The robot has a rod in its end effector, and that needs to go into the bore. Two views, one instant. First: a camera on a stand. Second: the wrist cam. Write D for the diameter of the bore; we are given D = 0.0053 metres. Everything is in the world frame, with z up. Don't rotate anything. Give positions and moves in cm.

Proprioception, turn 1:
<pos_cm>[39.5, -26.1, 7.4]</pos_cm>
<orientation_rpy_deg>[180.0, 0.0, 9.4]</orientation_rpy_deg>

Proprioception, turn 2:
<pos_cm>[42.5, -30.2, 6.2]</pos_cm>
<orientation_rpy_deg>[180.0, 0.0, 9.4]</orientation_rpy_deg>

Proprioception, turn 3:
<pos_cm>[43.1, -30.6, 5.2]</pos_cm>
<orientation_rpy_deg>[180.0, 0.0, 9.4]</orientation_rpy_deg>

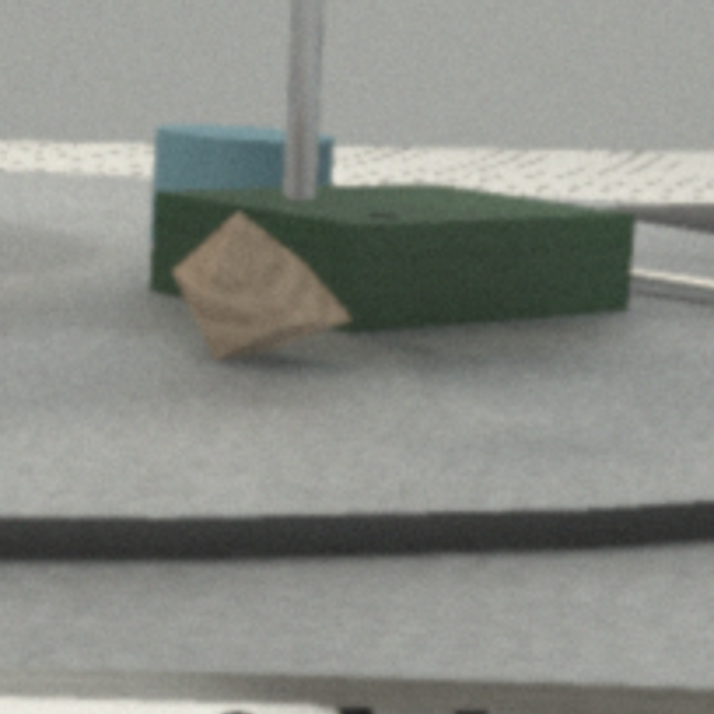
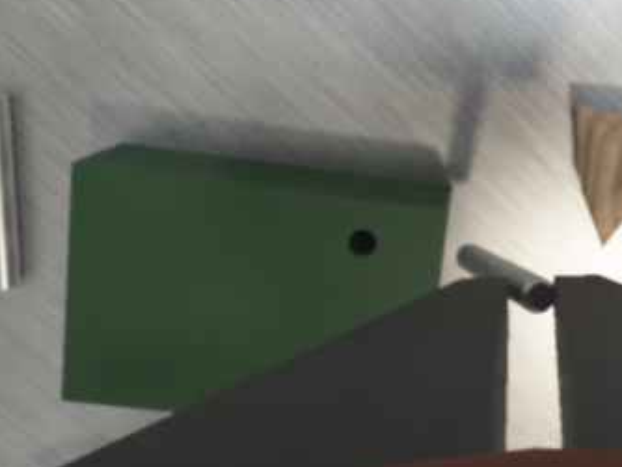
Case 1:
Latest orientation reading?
[180.0, 0.0, 9.4]

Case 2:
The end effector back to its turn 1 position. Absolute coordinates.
[39.5, -26.1, 7.4]

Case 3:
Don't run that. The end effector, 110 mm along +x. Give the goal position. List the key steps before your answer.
Now at [43.1, -30.6, 5.2]
Move by [11.0, 0.0, 0.0]
x: 43.1 + 11.0 = 54.1
y: -30.6 + 0.0 = -30.6
z: 5.2 + 0.0 = 5.2
=> [54.1, -30.6, 5.2]
